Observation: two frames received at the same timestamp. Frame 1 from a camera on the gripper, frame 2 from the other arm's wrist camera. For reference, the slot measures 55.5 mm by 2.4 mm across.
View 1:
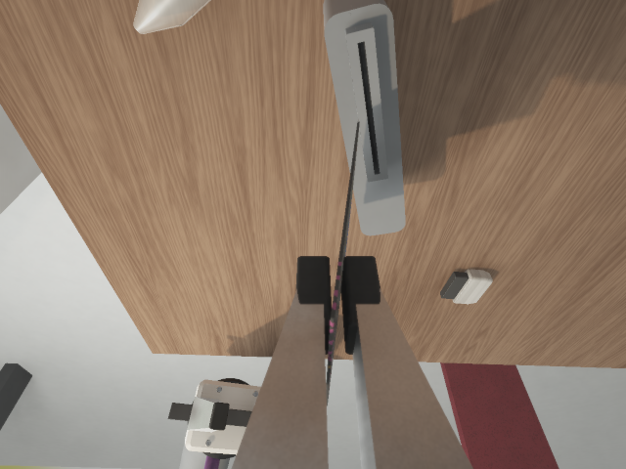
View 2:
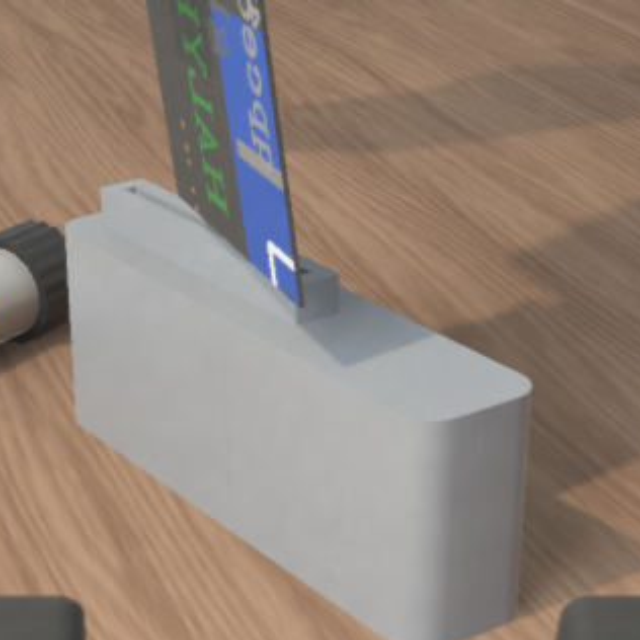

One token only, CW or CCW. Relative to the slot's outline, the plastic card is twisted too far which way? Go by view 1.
CW

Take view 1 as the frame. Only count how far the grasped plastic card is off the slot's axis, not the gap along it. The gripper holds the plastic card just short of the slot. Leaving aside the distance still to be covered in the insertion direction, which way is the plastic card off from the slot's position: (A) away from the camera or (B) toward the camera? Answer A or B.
A

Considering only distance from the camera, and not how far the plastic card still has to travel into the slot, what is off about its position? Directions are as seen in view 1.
It is too far from the camera

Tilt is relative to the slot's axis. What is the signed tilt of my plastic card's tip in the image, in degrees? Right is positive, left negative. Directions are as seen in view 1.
8°
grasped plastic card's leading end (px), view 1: (352, 178)
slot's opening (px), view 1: (370, 117)
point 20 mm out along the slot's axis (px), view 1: (376, 143)
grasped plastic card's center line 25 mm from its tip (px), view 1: (348, 217)
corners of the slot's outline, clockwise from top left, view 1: (357, 43), (364, 41), (379, 173), (374, 174)
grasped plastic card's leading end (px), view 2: (237, 248)
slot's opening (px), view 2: (212, 228)
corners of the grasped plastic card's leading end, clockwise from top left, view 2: (181, 199), (185, 197), (301, 304), (296, 306)
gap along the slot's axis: 5.7 mm
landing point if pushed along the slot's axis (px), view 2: (237, 280)
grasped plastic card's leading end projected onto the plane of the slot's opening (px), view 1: (352, 171)

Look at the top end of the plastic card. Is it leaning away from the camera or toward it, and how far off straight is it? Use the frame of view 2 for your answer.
Toward the camera, 4 degrees

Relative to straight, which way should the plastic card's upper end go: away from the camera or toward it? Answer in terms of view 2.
Its upper end should go away from the camera.
